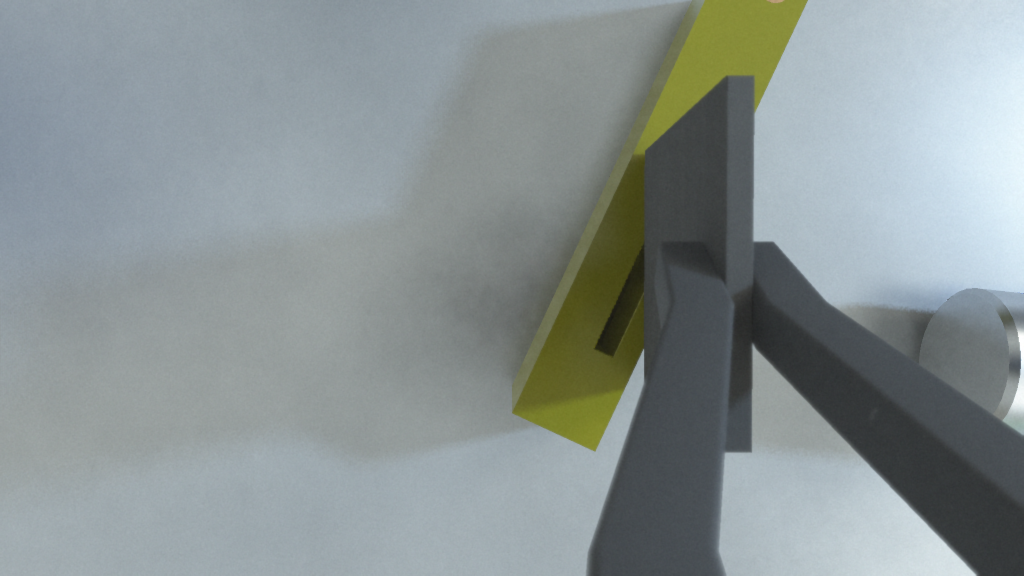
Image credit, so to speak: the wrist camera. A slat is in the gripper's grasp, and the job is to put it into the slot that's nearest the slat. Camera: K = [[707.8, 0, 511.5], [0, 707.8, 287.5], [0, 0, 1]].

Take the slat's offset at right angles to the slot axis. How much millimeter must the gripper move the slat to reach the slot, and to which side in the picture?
1 mm to the right
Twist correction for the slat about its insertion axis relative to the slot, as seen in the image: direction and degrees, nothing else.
clockwise 25°
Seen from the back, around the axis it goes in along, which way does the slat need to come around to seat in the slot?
Clockwise
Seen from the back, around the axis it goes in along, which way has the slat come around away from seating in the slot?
Counterclockwise
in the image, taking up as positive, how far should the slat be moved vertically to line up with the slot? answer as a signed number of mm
+6 mm
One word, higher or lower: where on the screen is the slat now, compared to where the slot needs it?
lower
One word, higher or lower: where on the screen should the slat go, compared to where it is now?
higher
